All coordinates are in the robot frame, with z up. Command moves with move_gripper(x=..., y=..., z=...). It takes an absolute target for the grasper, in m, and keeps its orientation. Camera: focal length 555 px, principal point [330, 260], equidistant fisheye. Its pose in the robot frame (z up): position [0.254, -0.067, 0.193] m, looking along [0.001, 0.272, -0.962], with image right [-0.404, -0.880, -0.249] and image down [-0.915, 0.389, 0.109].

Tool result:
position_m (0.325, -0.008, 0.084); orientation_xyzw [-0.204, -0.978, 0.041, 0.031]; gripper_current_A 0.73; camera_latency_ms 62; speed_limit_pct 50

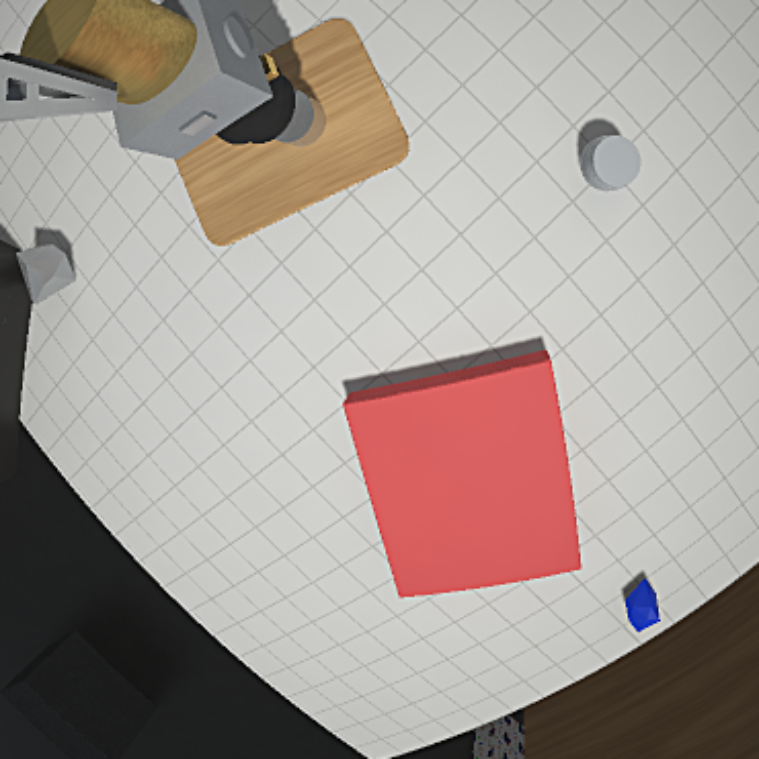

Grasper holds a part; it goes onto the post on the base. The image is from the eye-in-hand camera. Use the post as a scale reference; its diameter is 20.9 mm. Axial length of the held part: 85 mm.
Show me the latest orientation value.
[-0.204, -0.978, 0.041, 0.031]
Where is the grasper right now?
(0.325, -0.008, 0.084)
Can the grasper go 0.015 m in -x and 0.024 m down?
move_gripper(x=0.310, y=-0.008, z=0.060)
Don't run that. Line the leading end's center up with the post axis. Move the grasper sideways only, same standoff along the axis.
move_gripper(x=0.326, y=-0.008, z=0.084)
